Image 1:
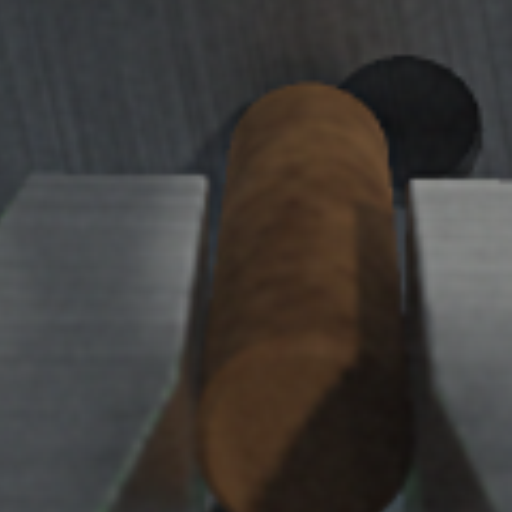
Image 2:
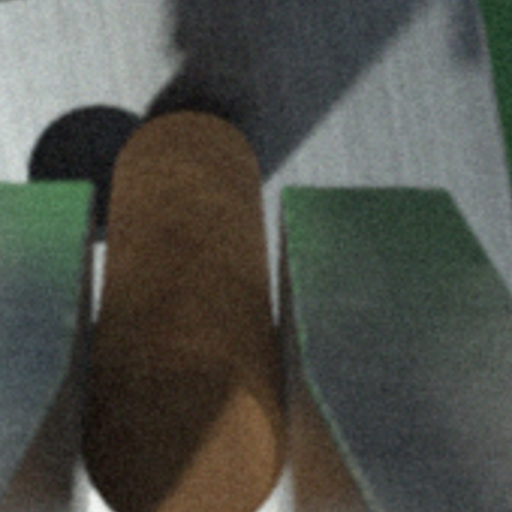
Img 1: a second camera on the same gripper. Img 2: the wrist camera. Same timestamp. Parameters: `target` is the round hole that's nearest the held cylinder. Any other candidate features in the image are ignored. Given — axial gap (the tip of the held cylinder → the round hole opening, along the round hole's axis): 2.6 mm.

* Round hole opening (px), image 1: (403, 132)
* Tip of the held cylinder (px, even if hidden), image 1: (308, 155)
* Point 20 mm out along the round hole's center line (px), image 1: (419, 256)
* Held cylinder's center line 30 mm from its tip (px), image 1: (305, 374)
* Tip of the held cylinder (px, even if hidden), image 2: (187, 178)
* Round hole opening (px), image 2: (100, 174)
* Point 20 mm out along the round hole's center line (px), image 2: (82, 295)
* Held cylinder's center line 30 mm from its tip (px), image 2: (184, 385)
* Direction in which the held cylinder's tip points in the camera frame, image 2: [0.01, -0.17, 0.99]
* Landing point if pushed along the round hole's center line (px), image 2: (187, 165)
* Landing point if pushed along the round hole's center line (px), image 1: (308, 142)

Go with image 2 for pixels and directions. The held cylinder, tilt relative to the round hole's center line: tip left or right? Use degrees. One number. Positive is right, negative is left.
0

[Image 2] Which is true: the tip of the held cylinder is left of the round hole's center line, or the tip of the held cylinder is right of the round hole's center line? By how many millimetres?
Right, 6.3 mm

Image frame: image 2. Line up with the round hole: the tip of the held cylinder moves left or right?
Left

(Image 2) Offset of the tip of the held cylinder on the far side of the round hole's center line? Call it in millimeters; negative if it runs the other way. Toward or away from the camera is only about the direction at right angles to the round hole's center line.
-1.2
